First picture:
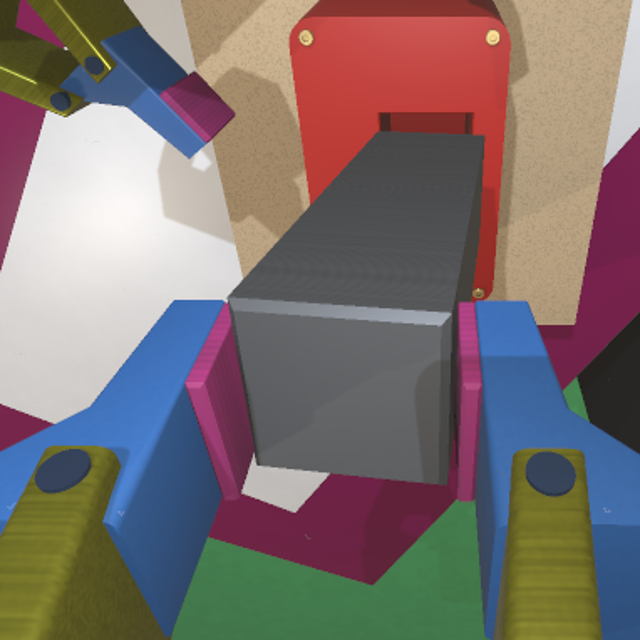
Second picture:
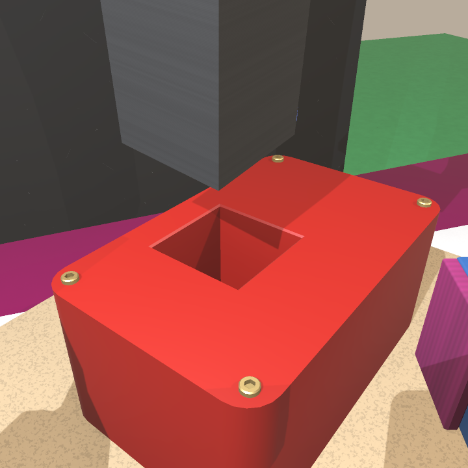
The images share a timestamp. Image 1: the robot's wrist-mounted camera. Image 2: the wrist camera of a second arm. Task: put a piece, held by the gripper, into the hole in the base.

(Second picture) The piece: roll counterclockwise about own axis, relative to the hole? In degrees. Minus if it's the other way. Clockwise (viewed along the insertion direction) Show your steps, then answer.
Across its leading end, its midline runs from (169, 124) to (254, 163)
Matched to the hole, that would run from (169, 124) to (254, 163)
So it's rolled about 0°
=> 0
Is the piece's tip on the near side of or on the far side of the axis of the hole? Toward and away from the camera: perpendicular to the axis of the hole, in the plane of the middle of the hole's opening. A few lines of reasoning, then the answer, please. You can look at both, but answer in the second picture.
The second picture: leading end at (209, 143), hole at (227, 241)
The first picture: leading end at (431, 183), hole at (426, 157)
Let g be the gap along the axis, d the offset away from the second picture's camera, and s the offset to the right in the second picture
s ≈ -4.3 mm
In the second picture it looks 23.5 mm out along the axis: 0.84 g + 0.54 d + 0.01 s = 23.5
In the first picture it looks 1.5 mm across the axis (right is positive): 0.66 d - 0.75 s = 1.5
Solving: g = 29.7 mm, d = -2.6 mm
=> near side
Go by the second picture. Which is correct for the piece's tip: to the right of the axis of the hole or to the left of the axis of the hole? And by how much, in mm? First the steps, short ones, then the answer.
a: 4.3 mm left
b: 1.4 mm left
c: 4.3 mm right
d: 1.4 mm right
Leading end at (209, 143), hole at (227, 241)
Gap along the axis ≈ 29.7 mm
Pushed straight in, it lands at (212, 246)
Its miss has a component of 15.8 px left
Scale that way ≈ 3.66 px/mm
Offset = 15.8 / 3.66 = 4.3 mm
=> a
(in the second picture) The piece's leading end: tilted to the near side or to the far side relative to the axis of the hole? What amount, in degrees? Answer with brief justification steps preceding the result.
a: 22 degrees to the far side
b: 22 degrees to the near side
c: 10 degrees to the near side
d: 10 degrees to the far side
If it were straight, the piece would be seen about 68° from end-on
It's seen about 58° from end-on
Its rear end leans 68 - 58 = 10° to the near side, so its leading end points to the far side
=> d
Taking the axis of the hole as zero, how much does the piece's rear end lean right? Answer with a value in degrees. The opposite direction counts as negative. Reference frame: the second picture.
1
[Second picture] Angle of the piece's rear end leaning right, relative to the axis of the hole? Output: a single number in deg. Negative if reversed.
1
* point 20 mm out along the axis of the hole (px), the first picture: (425, 184)
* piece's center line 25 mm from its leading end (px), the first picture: (418, 215)
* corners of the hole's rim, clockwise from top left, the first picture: (379, 113), (473, 113), (469, 198), (383, 198)
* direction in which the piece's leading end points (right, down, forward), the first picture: [0.13, -0.45, 0.88]
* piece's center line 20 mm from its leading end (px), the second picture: (208, 61)
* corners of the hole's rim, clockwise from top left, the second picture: (151, 246), (220, 204), (301, 236), (237, 288)
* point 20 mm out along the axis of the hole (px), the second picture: (227, 175)
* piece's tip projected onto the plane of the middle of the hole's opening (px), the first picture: (431, 144)
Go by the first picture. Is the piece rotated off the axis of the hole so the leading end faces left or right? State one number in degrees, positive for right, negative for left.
7
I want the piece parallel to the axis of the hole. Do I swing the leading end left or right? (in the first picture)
left
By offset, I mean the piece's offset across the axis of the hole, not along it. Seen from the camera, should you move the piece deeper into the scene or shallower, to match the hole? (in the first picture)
Deeper
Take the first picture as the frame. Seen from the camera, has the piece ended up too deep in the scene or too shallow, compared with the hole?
Too shallow
